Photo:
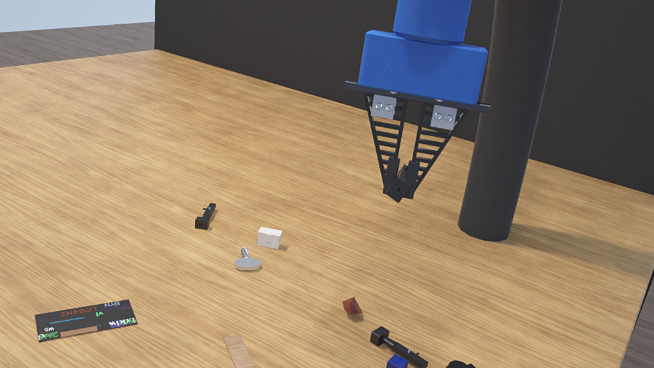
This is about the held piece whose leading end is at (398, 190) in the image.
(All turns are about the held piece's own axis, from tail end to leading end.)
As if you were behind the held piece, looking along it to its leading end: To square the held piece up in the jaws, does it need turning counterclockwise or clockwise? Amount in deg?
25.6° clockwise
